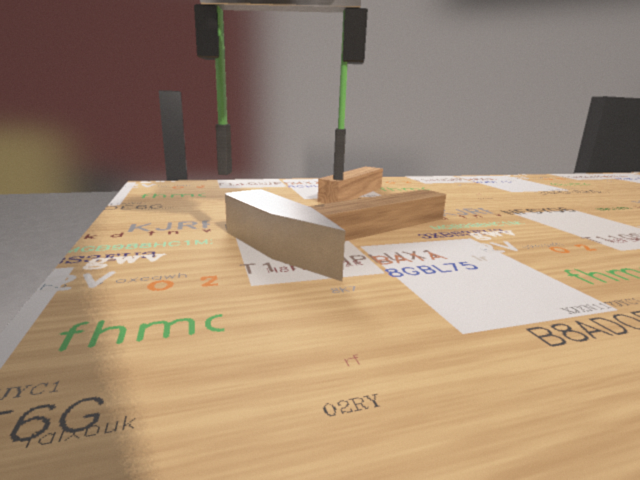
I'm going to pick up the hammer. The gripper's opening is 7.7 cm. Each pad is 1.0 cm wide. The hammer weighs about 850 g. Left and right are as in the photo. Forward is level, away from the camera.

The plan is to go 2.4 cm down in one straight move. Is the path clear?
No.
